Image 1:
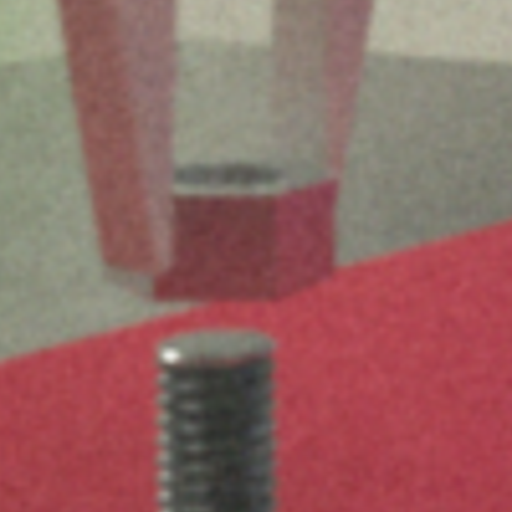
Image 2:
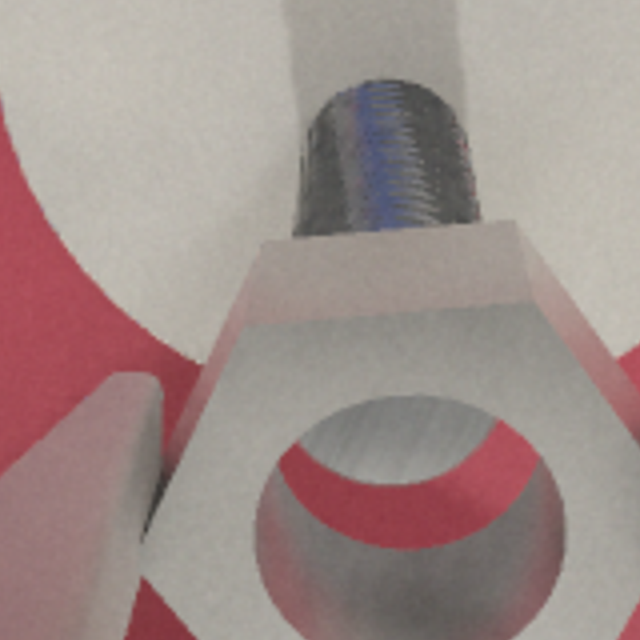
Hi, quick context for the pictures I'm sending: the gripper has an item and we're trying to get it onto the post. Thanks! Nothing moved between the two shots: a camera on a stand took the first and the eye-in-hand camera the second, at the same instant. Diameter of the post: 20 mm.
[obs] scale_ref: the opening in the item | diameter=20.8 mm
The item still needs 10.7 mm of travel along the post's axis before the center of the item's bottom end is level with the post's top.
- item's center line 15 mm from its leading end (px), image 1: (221, 187)
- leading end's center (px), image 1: (219, 279)
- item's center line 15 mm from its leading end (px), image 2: (410, 523)
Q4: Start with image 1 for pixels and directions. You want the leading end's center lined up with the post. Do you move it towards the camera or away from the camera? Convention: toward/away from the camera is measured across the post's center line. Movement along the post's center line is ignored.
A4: away
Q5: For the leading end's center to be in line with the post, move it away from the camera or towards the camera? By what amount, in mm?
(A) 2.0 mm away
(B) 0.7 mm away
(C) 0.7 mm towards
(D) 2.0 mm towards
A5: A
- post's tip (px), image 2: (391, 387)
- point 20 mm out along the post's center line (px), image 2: (394, 512)
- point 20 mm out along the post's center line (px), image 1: (214, 220)
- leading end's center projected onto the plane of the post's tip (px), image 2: (405, 367)
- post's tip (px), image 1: (215, 342)
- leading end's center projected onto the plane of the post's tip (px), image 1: (220, 345)
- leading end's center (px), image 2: (407, 428)
